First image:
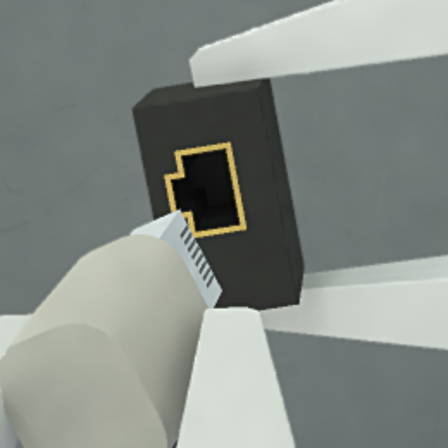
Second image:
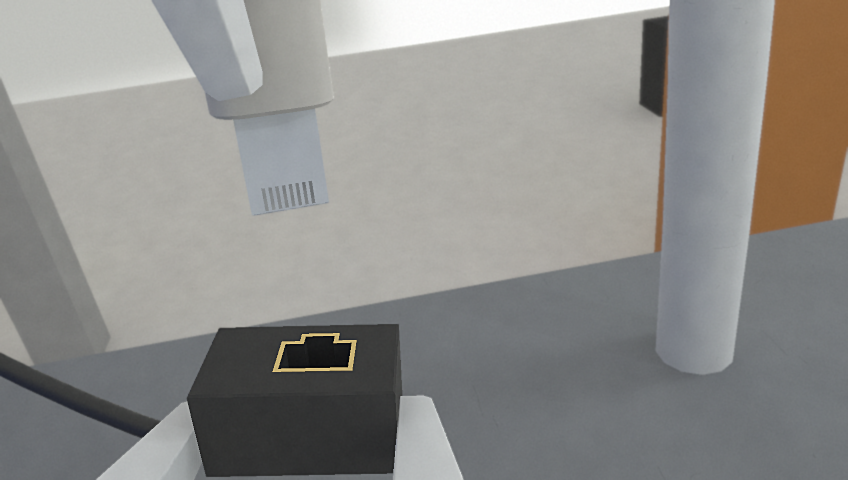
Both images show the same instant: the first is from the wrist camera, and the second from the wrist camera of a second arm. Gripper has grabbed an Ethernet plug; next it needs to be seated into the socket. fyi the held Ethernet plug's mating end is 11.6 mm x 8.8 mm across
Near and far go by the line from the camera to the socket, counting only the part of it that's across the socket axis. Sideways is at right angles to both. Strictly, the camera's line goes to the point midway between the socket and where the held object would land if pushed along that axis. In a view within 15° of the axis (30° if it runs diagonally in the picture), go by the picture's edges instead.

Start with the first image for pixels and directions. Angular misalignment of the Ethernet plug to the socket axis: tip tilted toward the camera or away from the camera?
toward

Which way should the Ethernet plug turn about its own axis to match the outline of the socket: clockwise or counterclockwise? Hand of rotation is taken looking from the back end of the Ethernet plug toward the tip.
clockwise

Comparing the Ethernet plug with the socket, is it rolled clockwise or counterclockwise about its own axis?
counterclockwise

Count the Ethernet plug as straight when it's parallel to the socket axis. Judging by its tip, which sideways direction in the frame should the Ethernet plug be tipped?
Left

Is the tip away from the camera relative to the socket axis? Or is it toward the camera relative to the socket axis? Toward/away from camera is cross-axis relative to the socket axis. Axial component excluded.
away

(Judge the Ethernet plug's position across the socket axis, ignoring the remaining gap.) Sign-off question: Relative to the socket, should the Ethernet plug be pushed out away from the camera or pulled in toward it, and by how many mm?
In toward the camera, 1.4 mm
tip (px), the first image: (178, 259)
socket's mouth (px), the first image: (210, 190)
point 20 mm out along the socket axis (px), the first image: (191, 228)
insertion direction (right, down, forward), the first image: [0.04, -0.11, 0.99]
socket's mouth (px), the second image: (315, 355)
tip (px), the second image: (289, 203)
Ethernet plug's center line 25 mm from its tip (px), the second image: (260, 36)
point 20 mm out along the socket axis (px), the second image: (303, 255)
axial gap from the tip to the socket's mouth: 29.0 mm
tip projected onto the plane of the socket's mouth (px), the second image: (308, 353)
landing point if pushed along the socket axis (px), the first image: (208, 199)

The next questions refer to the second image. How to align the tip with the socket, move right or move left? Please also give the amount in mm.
right, 1.2 mm

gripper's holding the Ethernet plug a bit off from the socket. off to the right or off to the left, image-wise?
to the left
